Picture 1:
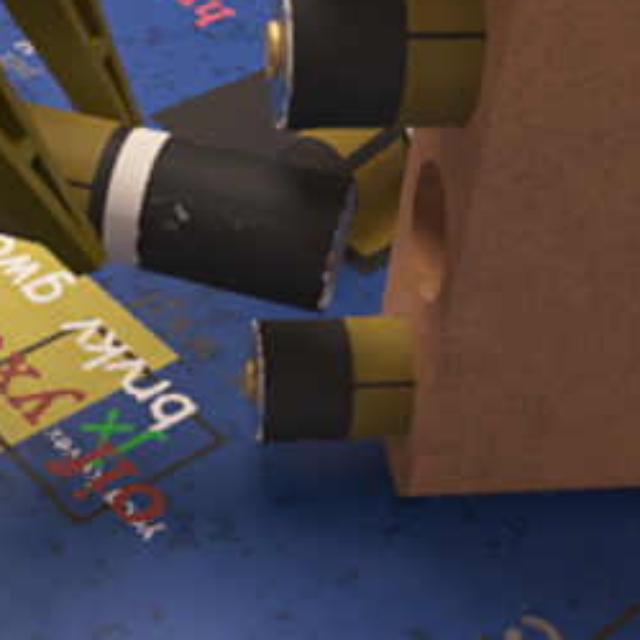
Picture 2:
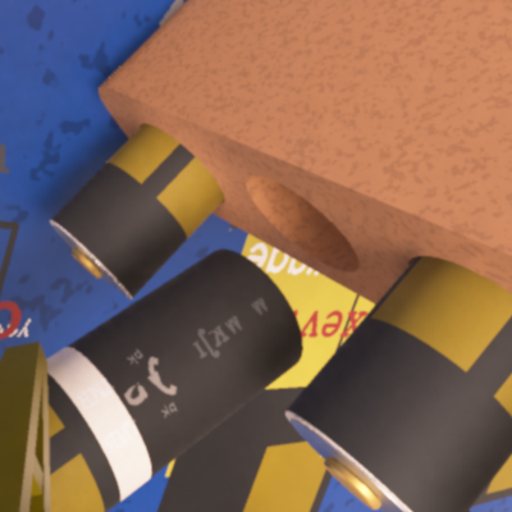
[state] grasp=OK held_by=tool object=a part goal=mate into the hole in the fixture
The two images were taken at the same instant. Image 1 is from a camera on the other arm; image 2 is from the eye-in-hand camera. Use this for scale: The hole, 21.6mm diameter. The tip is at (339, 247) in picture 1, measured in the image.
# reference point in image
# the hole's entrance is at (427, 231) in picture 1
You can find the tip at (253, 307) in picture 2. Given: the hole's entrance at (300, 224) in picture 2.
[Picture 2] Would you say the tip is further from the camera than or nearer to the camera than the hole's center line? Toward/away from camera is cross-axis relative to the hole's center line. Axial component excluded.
Further
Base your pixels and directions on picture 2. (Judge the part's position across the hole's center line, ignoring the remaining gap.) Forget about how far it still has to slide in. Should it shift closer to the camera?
Yes
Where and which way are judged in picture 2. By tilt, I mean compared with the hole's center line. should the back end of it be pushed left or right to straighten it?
right
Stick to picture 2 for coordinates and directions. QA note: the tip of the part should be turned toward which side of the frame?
Left
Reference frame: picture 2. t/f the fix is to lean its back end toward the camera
false
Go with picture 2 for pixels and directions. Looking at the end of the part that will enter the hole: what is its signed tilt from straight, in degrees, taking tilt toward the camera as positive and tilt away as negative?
-18°
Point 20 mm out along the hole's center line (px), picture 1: (298, 234)
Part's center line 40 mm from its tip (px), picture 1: (89, 187)
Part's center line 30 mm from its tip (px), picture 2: (97, 417)
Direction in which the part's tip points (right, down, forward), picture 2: [0.80, -0.44, 0.40]
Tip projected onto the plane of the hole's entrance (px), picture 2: (311, 240)
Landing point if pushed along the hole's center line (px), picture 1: (433, 244)
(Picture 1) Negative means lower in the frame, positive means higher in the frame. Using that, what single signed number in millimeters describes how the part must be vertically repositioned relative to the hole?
+2.0 mm
